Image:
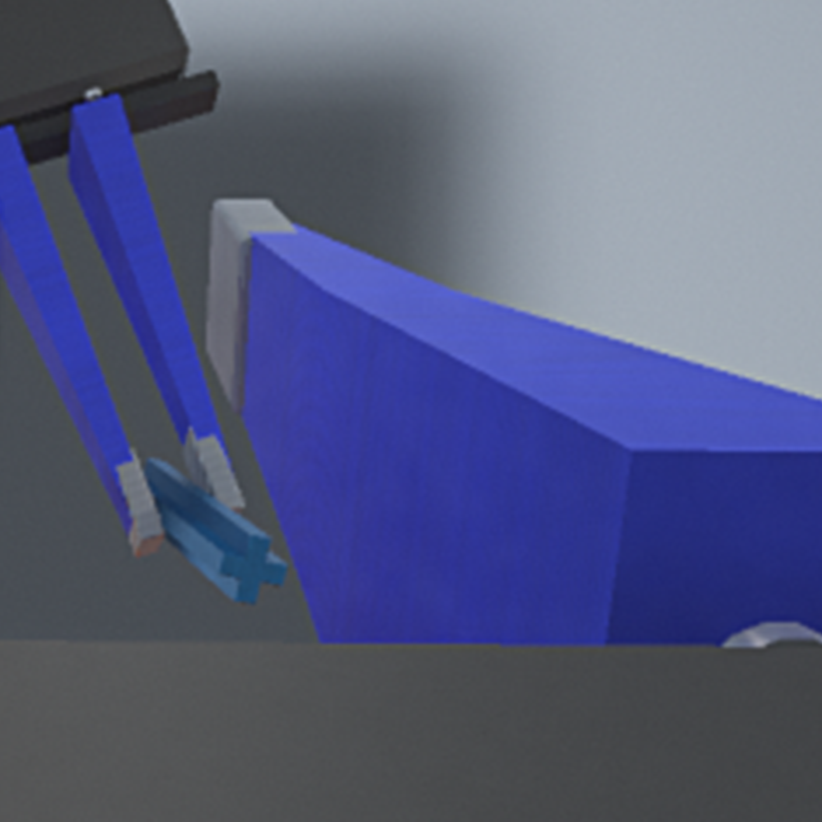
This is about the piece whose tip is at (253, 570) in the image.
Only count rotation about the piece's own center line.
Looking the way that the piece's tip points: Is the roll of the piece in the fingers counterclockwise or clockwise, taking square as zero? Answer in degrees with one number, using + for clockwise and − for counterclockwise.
-29
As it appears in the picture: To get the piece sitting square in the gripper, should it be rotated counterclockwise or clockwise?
Counterclockwise
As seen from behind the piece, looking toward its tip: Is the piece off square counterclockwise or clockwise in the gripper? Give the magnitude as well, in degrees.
Counterclockwise, 29 degrees
